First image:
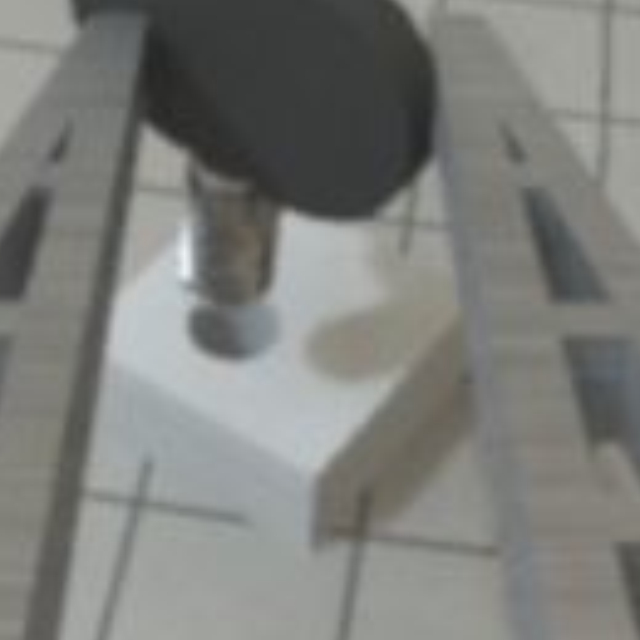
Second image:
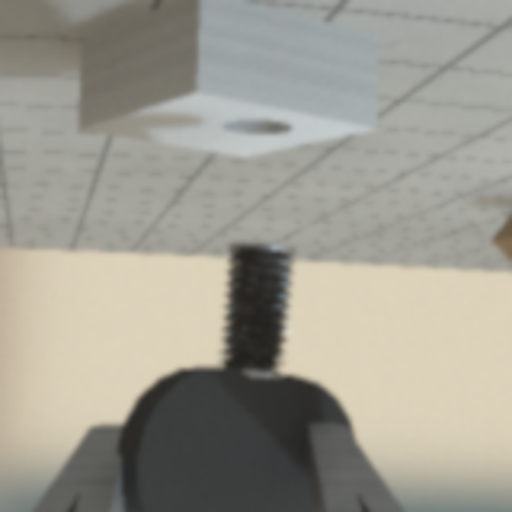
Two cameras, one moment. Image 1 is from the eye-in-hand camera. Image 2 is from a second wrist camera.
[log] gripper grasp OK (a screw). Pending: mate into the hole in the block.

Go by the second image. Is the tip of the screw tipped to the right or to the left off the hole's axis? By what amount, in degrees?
4° right
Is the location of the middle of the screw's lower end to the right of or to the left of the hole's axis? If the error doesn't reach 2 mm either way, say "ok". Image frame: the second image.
ok
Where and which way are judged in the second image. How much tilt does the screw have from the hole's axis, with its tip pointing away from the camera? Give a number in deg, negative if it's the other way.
2
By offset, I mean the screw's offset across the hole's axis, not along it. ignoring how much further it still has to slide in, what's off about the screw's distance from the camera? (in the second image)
it's too close
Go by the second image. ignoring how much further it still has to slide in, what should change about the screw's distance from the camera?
make it farther
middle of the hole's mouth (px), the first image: (234, 325)
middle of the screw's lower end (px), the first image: (225, 276)
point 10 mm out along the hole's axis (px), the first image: (235, 249)
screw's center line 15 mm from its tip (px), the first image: (239, 147)
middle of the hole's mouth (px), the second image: (257, 127)
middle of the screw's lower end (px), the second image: (262, 246)
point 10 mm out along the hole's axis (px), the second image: (255, 208)
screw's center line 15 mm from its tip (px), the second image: (250, 379)
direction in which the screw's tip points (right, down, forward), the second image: [0.09, -0.99, 0.05]
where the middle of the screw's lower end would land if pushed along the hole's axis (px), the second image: (266, 112)
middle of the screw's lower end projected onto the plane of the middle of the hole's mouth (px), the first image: (223, 396)
